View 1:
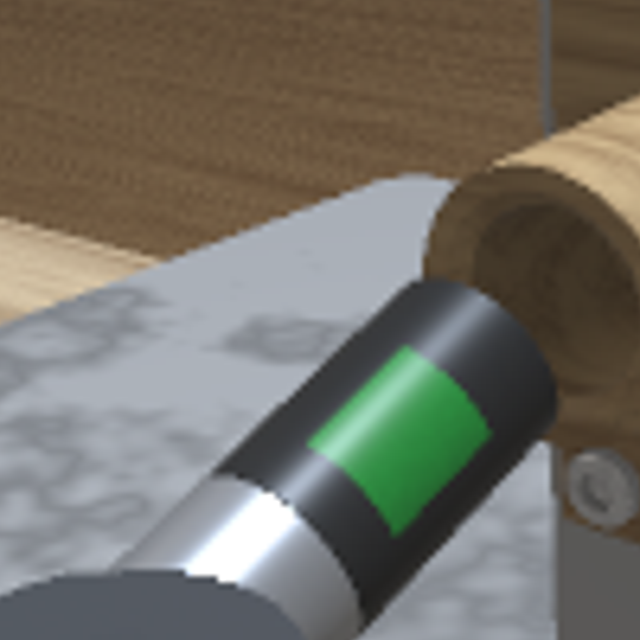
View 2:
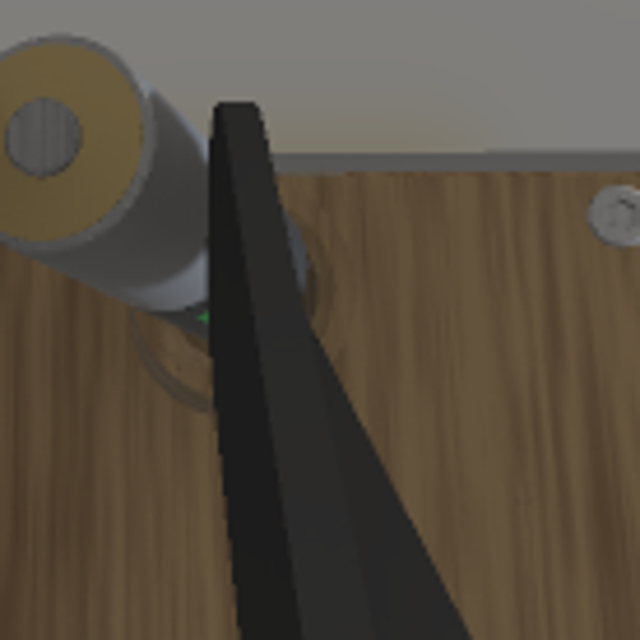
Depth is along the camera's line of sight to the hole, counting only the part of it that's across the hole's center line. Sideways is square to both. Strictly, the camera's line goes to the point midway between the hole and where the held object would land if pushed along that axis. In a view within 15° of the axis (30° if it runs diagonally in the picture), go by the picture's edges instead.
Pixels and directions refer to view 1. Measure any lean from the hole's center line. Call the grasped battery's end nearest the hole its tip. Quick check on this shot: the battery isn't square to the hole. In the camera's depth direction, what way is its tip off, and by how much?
Toward the camera, 11.4°
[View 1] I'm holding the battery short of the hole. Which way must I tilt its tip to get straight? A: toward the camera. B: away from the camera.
B
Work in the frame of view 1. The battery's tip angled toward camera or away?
toward
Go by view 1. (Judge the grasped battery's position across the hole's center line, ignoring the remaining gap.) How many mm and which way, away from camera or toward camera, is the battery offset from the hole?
1.5 mm away from the camera.
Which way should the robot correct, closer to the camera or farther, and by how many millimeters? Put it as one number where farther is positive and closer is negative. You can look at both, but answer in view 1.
-1.5 mm
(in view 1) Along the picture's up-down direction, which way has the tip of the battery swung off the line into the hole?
Upward
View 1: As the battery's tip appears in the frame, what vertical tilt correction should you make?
Tip tilted down
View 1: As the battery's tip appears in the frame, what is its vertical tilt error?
Tip tilted up
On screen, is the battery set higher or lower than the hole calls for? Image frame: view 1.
lower
